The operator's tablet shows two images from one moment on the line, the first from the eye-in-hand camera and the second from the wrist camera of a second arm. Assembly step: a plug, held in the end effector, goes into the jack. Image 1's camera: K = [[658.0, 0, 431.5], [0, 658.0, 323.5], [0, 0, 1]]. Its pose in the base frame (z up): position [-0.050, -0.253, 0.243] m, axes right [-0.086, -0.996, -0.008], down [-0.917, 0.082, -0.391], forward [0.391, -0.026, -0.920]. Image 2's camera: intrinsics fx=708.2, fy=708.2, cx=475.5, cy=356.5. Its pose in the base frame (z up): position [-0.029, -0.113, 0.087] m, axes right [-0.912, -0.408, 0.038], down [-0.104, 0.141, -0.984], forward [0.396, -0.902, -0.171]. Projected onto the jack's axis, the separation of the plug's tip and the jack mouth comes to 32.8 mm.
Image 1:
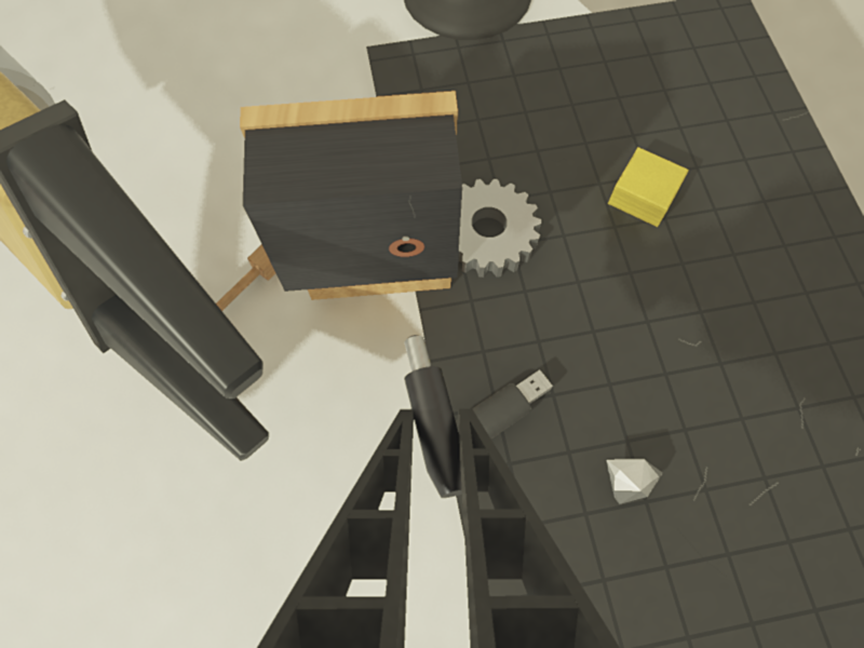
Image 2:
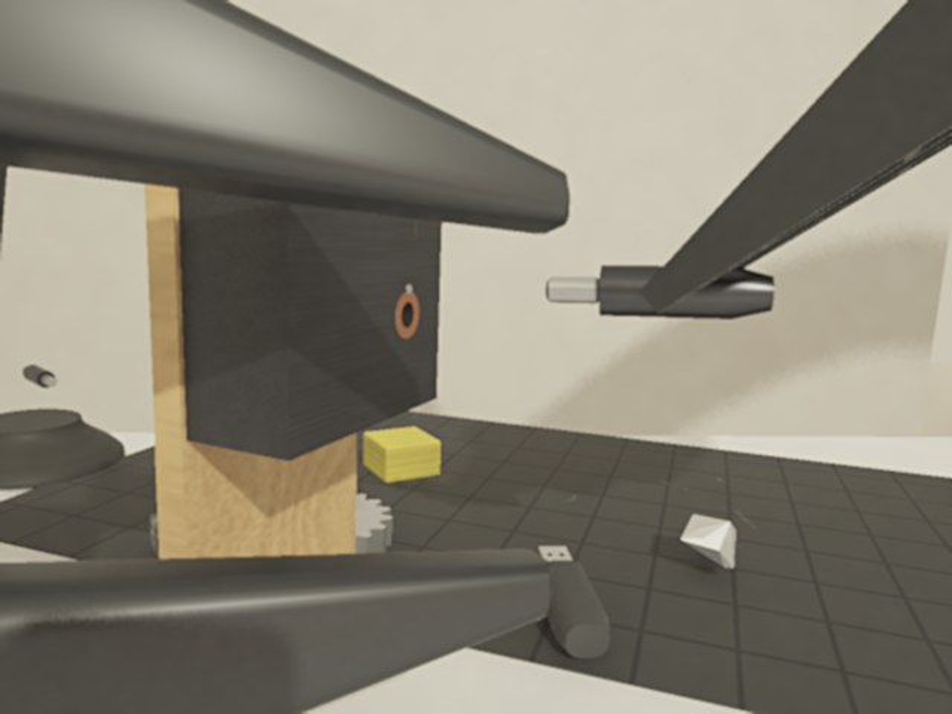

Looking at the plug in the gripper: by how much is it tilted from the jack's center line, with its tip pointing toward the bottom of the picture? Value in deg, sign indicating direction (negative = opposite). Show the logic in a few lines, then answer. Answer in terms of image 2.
Tip at (546, 289)
30 mm back along its center line: (699, 292)
If it were straight, that would be at (697, 300)
The difference has a component of 8.6 px toward the top of the picture
At about 5.23 px/mm, that's 8.6 / 5.23 = 1.6 mm
Its back end leans asin(1.6 / 30) = 3° that way, so its tip points toward the bottom of the picture
Final answer: +3
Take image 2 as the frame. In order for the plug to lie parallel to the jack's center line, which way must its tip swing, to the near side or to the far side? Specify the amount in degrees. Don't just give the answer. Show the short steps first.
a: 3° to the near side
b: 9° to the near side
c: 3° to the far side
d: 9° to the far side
If it were straight, the plug would be seen about 72° from end-on
It's seen about 81° from end-on
Its back end leans 81 - 72 = 9° to the far side, so its tip points to the near side
Final answer: d
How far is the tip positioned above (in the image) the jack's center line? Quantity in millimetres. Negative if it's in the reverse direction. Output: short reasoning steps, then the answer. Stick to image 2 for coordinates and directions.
Tip at (546, 289), jack at (407, 314)
Gap along the axis ≈ 32.8 mm
Pushed straight in, it lands at (408, 279)
Its miss has a component of 35.1 px toward the top of the picture
Scale that way ≈ 4.45 px/mm
Offset = 35.1 / 4.45 = 7.9 mm
Final answer: +7.9
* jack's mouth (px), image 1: (406, 247)
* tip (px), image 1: (413, 338)
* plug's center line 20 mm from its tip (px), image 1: (431, 406)
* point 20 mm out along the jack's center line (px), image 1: (411, 307)
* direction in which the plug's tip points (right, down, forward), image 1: [-0.24, -0.88, 0.42]
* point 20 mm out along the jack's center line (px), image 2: (488, 322)
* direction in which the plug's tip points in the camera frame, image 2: [-0.97, -0.04, 0.26]
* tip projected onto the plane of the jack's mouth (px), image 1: (405, 234)
